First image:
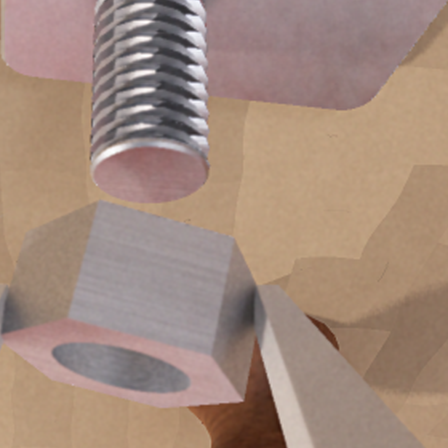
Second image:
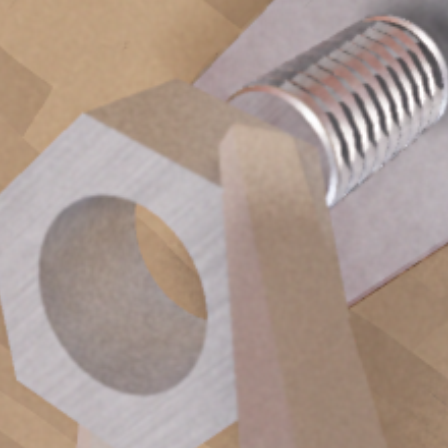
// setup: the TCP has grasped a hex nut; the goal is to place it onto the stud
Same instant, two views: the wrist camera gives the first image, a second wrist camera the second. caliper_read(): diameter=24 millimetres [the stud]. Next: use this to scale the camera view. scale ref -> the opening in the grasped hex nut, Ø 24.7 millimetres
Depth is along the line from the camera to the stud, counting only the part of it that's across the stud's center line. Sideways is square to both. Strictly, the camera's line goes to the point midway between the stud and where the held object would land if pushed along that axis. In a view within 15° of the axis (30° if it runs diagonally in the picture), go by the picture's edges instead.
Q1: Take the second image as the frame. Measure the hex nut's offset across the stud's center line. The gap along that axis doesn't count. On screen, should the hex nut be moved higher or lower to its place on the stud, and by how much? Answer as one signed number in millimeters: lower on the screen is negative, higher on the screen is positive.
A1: +4.0 mm
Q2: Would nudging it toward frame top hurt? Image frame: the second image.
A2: No
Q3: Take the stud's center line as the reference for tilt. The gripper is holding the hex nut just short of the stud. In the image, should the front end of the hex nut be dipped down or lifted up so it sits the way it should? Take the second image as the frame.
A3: up
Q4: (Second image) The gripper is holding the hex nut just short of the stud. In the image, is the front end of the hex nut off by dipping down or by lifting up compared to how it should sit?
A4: down
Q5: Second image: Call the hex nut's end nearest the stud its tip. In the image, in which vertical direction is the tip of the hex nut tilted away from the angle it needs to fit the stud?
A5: Down
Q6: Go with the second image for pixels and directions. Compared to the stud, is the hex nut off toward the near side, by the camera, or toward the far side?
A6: Toward the near side, 1.6 mm.
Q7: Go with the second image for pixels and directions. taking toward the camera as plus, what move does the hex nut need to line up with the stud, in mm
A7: -1.6 mm
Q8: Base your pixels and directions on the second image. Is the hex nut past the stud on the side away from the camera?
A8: No
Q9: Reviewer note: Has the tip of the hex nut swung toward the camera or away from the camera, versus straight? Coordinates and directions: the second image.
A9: The tip has swung 12° away from the camera.
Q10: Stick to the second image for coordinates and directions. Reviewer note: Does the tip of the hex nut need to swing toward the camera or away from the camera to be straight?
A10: The tip needs to swing 12° toward the camera.
